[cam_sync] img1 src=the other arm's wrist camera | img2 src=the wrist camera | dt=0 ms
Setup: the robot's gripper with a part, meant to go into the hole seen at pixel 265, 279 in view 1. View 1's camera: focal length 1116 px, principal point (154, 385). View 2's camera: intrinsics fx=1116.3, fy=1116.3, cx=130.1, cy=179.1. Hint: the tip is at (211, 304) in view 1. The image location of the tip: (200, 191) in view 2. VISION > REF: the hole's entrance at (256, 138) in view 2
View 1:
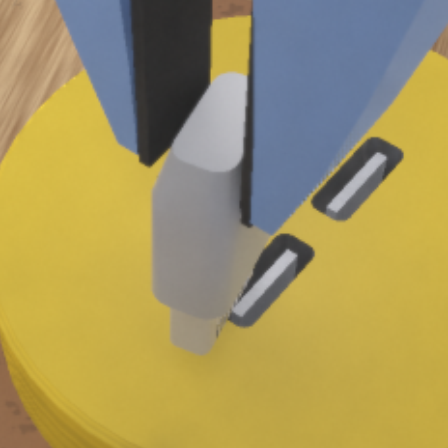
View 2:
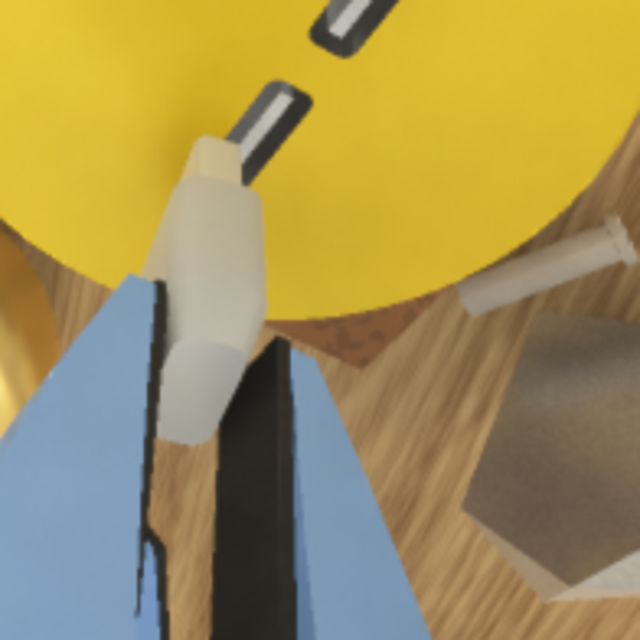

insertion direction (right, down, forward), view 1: [0.02, 0.51, 0.86]
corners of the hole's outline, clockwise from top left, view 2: (273, 75), (319, 99), (240, 196), (197, 174)
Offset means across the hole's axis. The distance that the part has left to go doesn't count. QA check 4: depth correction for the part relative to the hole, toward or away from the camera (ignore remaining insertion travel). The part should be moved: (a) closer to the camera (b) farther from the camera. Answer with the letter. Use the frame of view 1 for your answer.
b
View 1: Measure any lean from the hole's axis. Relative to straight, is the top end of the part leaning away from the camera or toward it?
It leans 1.9 degrees away from the camera.
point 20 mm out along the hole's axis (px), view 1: (274, 189)
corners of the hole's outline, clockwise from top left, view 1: (282, 229), (319, 251), (246, 332), (209, 308)
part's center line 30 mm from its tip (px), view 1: (222, 155)
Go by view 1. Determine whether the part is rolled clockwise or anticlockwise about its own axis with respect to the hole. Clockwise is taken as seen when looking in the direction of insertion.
anticlockwise
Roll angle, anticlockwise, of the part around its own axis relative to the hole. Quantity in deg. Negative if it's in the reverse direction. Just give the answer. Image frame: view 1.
13.1
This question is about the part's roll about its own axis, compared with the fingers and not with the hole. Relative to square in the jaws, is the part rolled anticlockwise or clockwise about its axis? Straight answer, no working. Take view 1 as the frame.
anticlockwise
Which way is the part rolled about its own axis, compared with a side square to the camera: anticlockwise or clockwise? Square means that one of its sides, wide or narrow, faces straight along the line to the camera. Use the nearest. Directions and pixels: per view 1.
clockwise
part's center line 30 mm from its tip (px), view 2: (193, 355)
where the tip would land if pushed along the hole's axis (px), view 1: (211, 314)
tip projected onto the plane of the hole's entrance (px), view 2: (200, 180)
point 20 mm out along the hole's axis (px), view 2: (256, 240)
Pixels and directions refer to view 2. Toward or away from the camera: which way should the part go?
Toward the camera
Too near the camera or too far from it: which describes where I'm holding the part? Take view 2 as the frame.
Too far from it.
